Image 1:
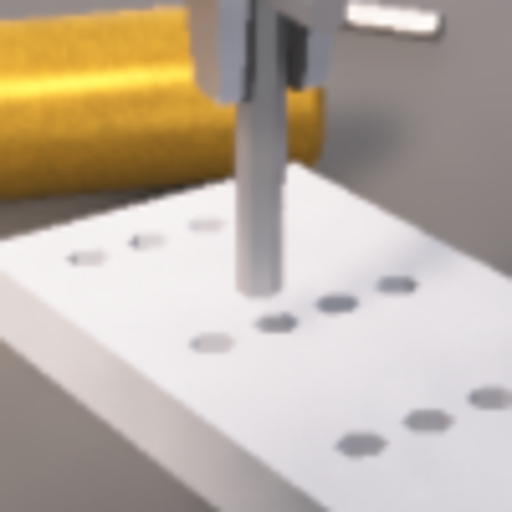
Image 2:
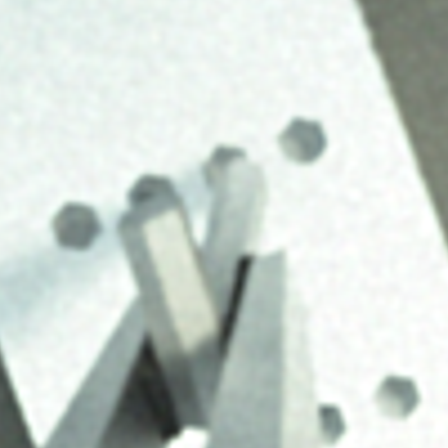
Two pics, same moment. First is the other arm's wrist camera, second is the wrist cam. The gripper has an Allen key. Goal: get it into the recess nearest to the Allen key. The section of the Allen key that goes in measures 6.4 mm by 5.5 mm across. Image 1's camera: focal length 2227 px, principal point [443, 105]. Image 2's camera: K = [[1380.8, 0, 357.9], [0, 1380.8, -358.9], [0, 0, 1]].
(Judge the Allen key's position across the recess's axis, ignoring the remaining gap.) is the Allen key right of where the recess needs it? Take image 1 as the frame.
no

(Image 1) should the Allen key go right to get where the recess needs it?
yes

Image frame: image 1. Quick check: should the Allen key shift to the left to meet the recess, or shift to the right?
It should shift to the right.

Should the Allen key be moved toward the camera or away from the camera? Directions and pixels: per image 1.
away from the camera

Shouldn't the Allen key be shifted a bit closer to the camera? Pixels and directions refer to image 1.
No

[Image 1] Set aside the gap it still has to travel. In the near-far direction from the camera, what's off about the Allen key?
It's too near the camera.

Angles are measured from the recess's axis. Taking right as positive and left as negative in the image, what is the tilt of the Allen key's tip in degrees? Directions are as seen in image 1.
-3°
